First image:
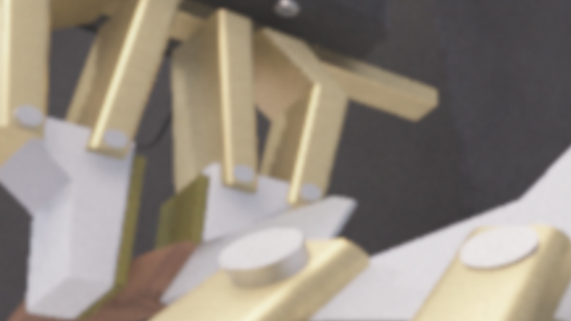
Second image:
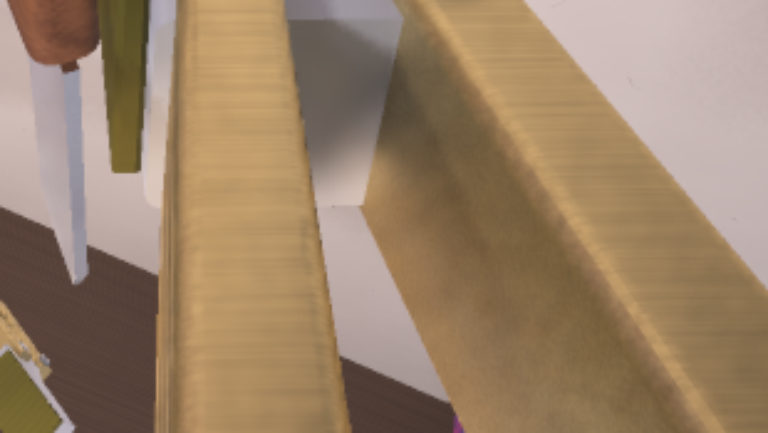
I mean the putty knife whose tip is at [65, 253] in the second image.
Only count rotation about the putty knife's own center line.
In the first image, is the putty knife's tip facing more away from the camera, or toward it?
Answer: toward

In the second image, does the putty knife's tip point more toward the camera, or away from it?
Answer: away

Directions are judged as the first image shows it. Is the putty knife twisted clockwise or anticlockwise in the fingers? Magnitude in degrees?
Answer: 18° clockwise

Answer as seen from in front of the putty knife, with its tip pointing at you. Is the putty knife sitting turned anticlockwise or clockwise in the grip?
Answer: clockwise
